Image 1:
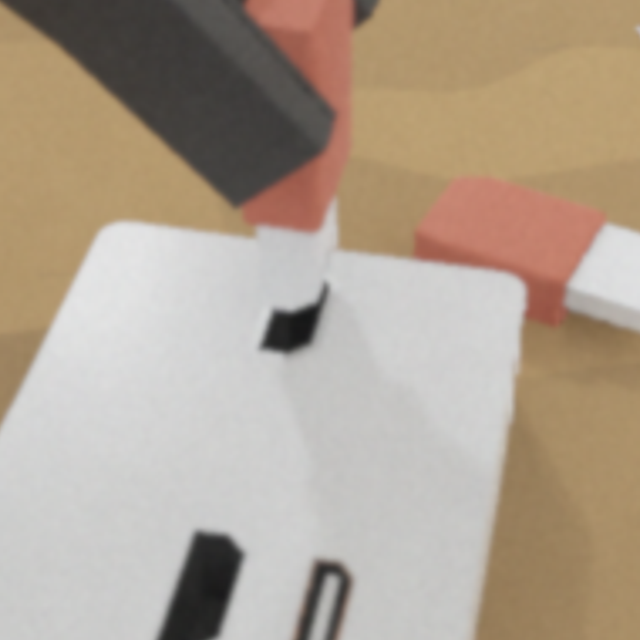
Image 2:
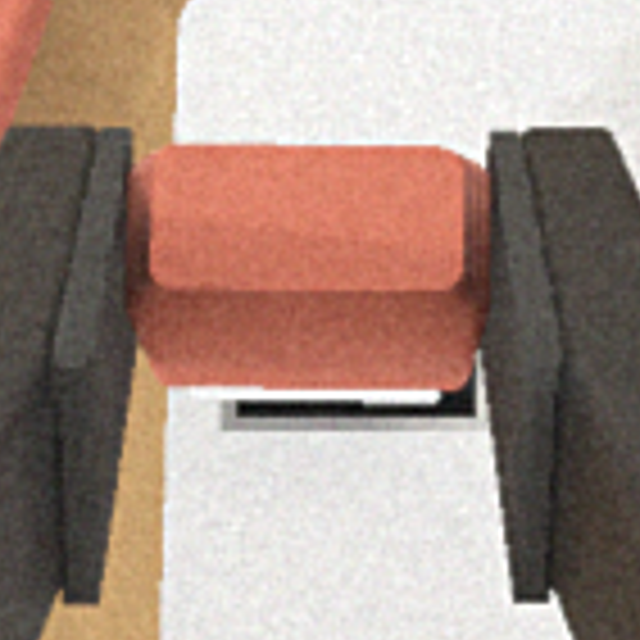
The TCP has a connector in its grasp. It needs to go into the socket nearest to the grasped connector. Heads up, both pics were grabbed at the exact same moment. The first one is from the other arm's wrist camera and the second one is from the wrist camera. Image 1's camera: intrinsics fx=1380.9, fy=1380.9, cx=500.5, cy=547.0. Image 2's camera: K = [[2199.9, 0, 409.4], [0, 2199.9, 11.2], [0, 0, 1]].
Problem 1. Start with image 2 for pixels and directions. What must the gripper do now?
Move the connector 3.3 mm to the right. Then slide it straight in.
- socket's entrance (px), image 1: [296, 311]
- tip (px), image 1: [302, 269]
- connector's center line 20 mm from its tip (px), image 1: [298, 151]
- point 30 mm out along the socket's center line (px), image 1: [286, 135]
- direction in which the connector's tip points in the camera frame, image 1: [-0.08, 0.65, 0.76]
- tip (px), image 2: [315, 353]
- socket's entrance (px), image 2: [356, 369]
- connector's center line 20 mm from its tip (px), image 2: [312, 299]
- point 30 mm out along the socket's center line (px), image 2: [366, 292]
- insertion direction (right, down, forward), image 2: [-0.04, 0.33, 0.94]
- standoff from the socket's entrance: 5.2 mm
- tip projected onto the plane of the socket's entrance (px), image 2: [314, 365]
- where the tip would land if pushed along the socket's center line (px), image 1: [303, 296]

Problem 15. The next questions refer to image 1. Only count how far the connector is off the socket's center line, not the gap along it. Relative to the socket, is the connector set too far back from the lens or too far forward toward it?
Too far back from the lens, 3.2 mm.

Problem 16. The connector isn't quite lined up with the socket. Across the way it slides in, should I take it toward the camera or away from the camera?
toward
